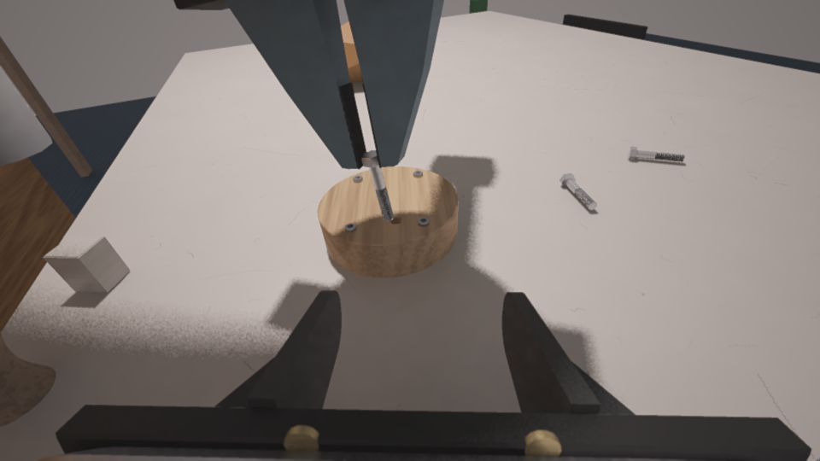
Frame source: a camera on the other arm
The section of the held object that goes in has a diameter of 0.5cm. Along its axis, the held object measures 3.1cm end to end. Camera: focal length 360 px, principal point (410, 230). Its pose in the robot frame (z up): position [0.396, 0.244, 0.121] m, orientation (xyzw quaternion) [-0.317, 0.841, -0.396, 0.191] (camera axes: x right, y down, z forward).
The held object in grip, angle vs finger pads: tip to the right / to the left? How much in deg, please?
0 deg
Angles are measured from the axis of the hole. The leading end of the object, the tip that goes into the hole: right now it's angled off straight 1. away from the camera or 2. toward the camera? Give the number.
2
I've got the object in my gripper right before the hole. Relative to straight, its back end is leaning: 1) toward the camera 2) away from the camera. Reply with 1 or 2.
2
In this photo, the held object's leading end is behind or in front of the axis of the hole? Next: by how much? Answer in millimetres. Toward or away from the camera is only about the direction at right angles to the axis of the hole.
9 mm in front
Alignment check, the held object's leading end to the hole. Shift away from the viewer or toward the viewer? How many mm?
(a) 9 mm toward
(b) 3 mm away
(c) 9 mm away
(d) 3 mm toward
c
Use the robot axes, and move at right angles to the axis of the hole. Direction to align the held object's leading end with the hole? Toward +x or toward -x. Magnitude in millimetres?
5 mm +x
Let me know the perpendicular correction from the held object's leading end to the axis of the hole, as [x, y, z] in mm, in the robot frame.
[4.6, -8.1, 0.0]
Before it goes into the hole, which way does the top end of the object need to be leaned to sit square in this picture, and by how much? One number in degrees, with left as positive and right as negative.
-6°
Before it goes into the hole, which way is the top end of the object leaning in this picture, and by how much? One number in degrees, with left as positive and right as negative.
6°
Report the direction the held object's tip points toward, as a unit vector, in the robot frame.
[-0.11, -0.06, -0.99]
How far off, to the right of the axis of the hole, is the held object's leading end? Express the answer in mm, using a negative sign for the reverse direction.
-3
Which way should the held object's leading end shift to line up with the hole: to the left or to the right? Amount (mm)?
3 mm right
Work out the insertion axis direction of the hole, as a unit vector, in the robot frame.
[0.00, 0.00, -1.00]
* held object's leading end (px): (388, 218)
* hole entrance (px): (395, 219)
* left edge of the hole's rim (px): (390, 220)
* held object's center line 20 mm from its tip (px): (377, 178)
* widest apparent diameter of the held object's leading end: 11 px
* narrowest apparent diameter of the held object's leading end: 6 px
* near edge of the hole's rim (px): (396, 223)
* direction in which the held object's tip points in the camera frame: [0.19, 0.79, 0.58]
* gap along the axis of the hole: 8 mm
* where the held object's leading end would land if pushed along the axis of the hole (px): (390, 231)
